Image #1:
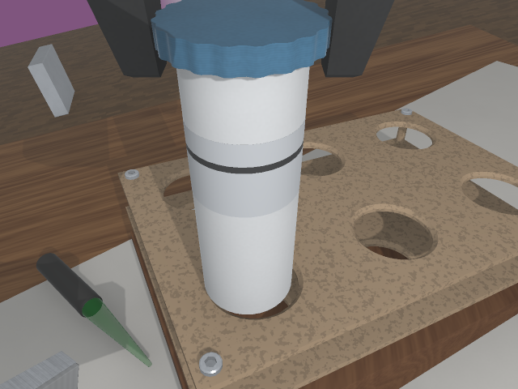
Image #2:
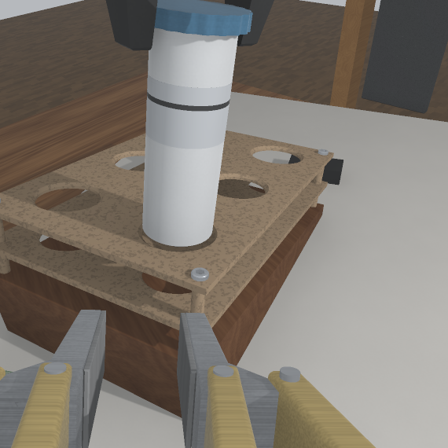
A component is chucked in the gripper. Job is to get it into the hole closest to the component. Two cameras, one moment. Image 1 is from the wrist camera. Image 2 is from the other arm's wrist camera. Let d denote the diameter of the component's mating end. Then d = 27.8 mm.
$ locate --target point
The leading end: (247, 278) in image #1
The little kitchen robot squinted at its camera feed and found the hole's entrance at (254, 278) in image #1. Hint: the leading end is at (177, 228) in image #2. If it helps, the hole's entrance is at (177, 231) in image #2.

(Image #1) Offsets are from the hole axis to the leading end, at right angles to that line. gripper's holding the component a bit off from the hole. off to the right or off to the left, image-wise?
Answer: to the left
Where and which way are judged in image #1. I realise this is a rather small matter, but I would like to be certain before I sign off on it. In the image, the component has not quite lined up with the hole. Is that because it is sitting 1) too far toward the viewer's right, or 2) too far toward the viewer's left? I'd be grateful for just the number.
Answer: 2
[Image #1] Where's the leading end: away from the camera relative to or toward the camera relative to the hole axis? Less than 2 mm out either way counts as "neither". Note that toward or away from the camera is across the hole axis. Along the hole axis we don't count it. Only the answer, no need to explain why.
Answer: toward
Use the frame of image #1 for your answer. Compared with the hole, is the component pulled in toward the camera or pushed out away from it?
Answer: Pulled in
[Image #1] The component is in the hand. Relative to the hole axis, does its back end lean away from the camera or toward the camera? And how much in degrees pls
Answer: toward, 4 degrees
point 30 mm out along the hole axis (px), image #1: (254, 206)
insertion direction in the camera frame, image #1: [-0.01, 0.81, 0.58]
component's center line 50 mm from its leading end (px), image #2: (187, 104)
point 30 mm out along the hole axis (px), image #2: (181, 161)
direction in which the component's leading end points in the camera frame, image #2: [-0.09, 0.84, 0.54]
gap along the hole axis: 2.8 mm
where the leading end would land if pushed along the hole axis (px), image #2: (177, 235)
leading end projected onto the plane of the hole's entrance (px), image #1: (248, 284)
